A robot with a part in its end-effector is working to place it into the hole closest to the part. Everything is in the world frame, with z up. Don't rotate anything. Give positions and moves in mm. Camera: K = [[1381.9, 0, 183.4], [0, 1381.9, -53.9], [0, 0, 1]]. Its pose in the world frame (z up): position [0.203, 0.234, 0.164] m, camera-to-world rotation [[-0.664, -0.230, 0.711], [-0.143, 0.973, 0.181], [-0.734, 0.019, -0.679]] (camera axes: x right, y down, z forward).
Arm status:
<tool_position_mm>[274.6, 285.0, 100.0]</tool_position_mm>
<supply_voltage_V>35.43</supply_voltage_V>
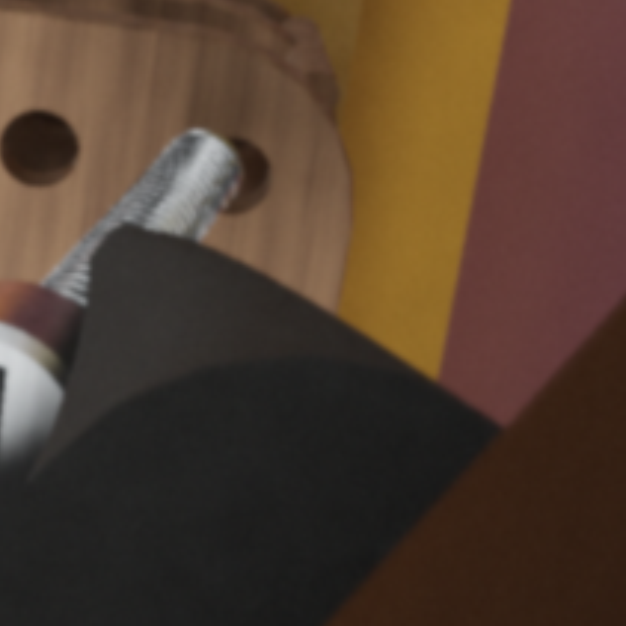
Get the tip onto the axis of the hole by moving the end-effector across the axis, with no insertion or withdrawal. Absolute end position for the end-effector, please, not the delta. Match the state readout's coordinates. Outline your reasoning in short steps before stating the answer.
Now at [274.6, 285.0, 100.0]
Move by [-2.1, 2.4, -2.3]
x: 274.6 - 2.1 = 272.5
y: 285.0 + 2.4 = 287.4
z: 100.0 - 2.3 = 97.7
=> [272.5, 287.4, 97.7]
